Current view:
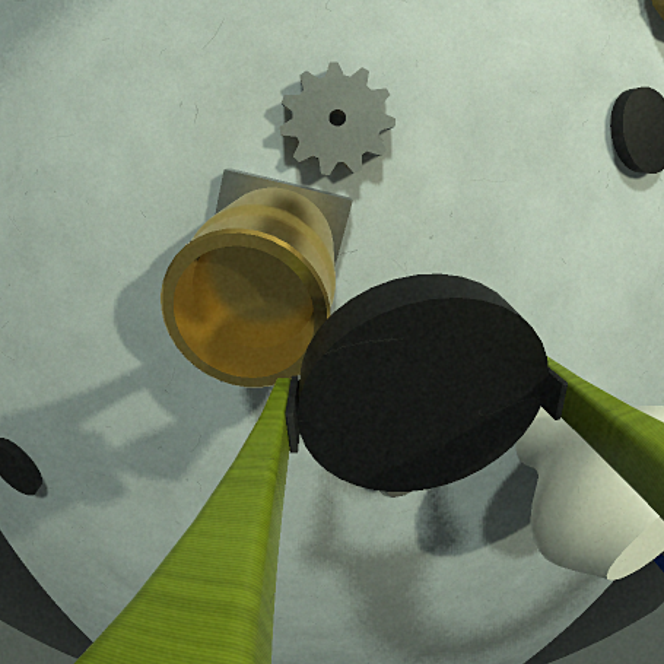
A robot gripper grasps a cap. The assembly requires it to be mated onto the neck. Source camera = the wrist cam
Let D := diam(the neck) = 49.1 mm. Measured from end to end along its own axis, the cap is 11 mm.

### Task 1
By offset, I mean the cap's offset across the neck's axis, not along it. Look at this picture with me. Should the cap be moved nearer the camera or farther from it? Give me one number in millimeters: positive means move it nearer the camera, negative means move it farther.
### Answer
+3 mm
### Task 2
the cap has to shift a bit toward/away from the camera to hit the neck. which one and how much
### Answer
toward, 3 mm
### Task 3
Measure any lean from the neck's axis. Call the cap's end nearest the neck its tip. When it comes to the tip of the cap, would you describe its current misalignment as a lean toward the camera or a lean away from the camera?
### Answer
Toward
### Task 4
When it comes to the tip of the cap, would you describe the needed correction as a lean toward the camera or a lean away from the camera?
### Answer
Away
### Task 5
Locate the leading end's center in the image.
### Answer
[418, 381]
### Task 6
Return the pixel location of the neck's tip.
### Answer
[241, 317]
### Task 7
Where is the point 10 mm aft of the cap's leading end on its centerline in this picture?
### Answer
[429, 410]
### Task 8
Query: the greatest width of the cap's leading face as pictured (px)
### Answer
231
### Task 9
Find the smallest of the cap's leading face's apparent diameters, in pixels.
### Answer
177
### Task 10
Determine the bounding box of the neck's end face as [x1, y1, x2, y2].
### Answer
[162, 233, 326, 386]
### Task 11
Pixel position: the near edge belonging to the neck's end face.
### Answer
[237, 233]
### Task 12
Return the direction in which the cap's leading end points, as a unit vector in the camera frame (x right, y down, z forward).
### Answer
[-0.12, -0.29, 0.95]
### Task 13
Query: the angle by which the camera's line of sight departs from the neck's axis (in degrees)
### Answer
29.1
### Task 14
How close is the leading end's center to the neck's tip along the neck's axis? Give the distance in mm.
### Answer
24 mm
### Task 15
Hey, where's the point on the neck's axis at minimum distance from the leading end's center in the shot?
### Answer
[220, 366]
